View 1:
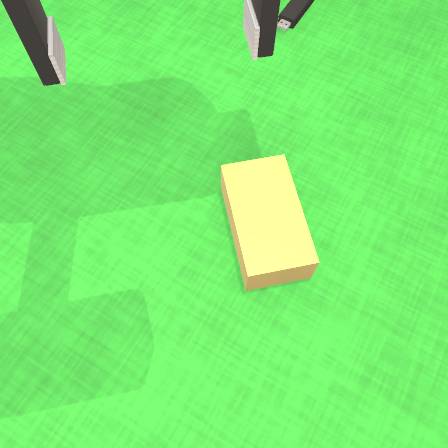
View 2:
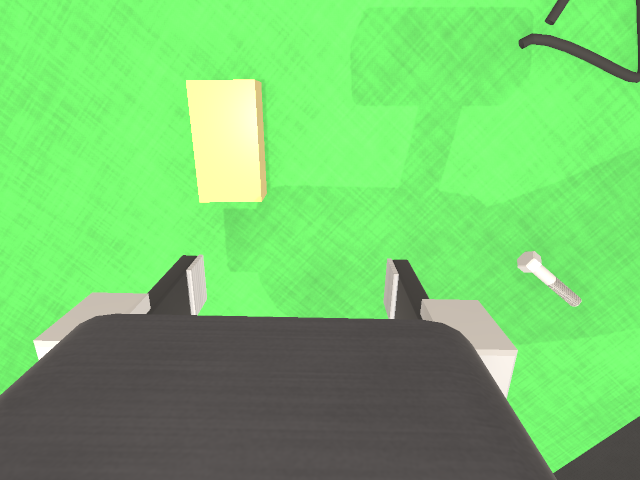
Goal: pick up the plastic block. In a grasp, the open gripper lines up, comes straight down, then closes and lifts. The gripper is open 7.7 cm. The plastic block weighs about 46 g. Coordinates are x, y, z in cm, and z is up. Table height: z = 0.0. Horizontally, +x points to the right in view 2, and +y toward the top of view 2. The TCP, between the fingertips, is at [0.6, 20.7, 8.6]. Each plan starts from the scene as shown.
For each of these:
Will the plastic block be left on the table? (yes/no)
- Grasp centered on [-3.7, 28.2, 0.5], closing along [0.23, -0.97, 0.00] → yes
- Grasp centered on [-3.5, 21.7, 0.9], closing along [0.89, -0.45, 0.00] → yes
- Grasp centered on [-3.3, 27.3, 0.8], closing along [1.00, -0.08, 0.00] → no
